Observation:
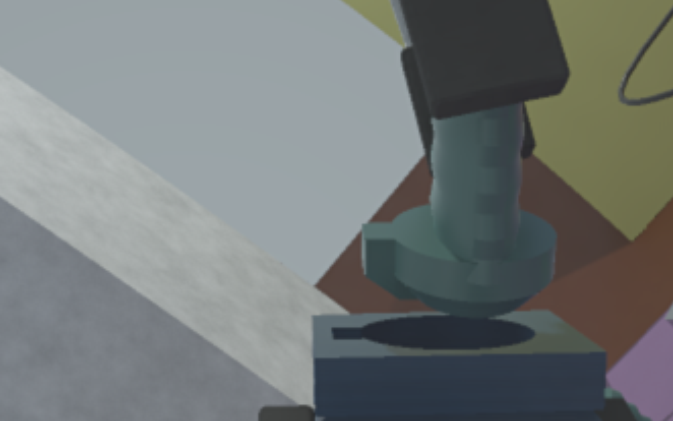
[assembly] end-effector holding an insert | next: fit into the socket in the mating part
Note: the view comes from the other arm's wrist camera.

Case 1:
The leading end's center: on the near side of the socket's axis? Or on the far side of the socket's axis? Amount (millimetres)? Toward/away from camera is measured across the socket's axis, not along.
2.3 mm to the near side
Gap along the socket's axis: 6.7 mm
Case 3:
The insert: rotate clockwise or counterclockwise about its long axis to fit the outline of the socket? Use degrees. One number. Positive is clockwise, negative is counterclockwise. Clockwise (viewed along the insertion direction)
-1
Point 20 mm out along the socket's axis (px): [445, 210]
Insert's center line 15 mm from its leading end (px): [474, 206]
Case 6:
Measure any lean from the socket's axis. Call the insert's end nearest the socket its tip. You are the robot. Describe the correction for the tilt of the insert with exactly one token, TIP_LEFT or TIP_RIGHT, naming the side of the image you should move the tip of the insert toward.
TIP_RIGHT
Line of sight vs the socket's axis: 79°
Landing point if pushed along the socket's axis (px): [470, 334]
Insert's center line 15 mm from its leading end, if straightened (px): [469, 200]
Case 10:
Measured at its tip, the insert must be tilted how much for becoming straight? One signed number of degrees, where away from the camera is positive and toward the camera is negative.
-16°
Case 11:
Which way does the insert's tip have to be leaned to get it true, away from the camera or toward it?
Toward
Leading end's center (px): [470, 293]
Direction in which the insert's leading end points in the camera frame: [0.08, 0.86, 0.51]
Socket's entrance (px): [446, 331]
